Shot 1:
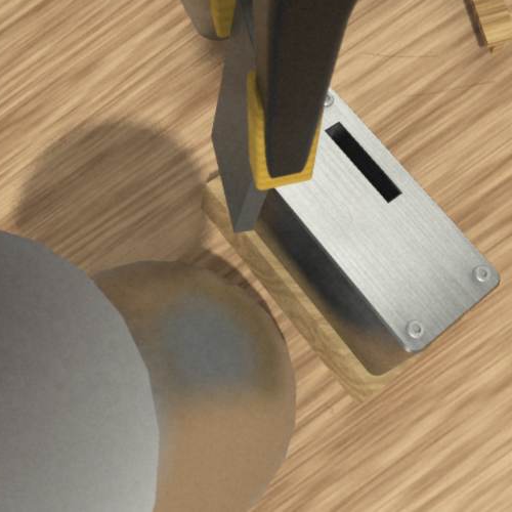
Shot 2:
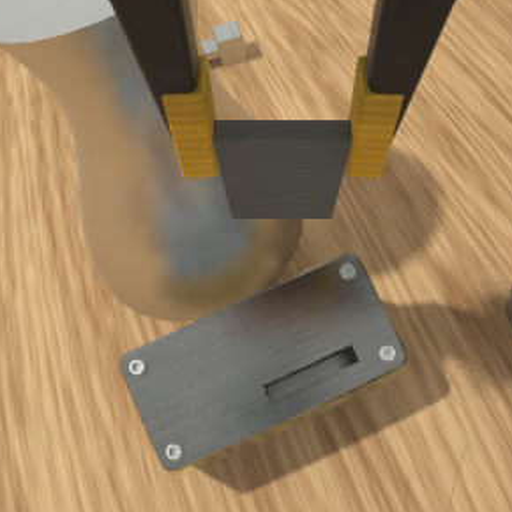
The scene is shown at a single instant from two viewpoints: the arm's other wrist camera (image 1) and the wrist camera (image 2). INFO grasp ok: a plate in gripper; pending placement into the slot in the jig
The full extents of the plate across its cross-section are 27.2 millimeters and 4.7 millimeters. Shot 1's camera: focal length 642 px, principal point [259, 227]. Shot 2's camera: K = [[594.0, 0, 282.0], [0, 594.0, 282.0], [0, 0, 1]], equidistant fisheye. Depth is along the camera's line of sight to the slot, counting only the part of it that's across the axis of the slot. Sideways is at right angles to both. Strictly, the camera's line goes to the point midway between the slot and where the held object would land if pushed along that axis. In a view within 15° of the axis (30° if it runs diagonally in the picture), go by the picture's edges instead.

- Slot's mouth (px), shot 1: [363, 161]
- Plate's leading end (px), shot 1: [231, 182]
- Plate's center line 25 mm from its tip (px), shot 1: [245, 127]
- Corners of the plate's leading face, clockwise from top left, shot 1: [210, 136], [228, 134], [252, 230], [233, 233]
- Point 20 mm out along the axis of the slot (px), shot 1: [386, 123]
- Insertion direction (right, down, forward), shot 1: [-0.16, 0.40, 0.90]
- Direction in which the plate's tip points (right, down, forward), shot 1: [-0.17, 0.40, 0.90]
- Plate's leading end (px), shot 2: [281, 211]
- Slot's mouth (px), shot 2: [312, 373]
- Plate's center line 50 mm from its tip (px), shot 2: [282, 129]
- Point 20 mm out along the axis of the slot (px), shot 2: [316, 368]
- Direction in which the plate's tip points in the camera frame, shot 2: [0.00, 0.20, 0.98]
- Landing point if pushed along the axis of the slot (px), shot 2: [281, 227]
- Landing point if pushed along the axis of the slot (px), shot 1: [224, 209]

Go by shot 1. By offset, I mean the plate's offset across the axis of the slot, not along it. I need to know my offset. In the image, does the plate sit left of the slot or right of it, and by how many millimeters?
Left of it, 29.8 mm

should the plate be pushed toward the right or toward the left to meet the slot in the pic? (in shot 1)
toward the right

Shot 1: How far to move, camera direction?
32.8 mm away from the camera.

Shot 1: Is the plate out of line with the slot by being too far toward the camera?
Yes

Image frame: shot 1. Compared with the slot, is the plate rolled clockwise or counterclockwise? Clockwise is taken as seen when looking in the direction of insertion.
Clockwise

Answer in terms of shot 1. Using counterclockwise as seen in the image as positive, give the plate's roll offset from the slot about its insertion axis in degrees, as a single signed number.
-25

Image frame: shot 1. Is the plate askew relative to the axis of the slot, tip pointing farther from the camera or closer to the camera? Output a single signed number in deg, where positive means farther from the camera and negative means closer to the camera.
0
